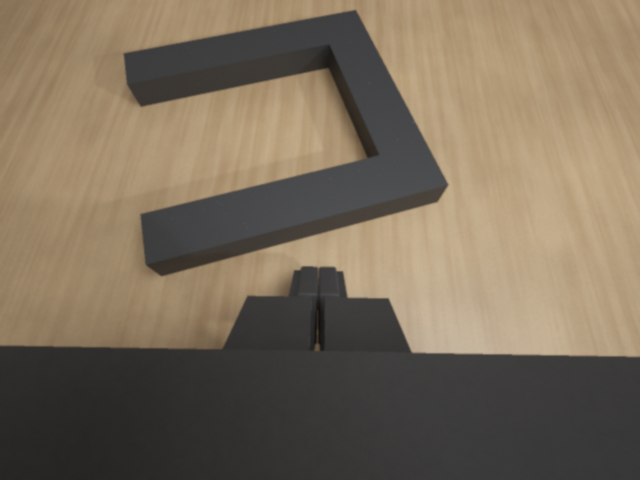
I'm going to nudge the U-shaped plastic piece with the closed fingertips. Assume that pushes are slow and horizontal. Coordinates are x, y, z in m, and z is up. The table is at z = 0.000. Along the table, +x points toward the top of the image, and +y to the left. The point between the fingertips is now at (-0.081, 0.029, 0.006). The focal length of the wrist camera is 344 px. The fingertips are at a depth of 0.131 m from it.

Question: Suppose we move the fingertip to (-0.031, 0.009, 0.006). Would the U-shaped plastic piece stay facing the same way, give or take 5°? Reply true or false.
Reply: false

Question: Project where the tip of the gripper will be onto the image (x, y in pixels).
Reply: (364, 178)

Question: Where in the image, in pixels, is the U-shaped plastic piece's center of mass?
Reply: (296, 118)

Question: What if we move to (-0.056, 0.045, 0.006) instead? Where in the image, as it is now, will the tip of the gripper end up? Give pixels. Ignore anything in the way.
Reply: (278, 229)

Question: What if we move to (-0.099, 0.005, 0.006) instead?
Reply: (384, 336)

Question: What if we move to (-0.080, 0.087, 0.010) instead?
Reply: (162, 282)
